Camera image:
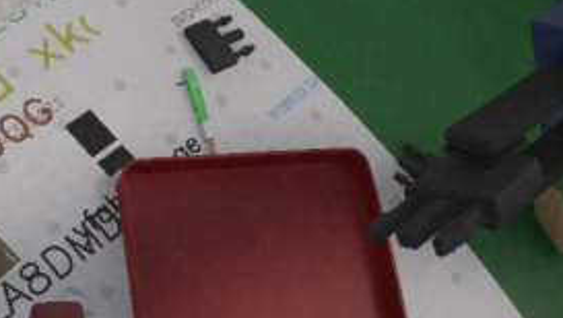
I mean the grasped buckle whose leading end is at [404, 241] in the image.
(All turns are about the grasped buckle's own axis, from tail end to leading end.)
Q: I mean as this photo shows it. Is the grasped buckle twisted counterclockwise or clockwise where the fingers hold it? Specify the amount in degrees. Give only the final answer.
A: counterclockwise, 14°
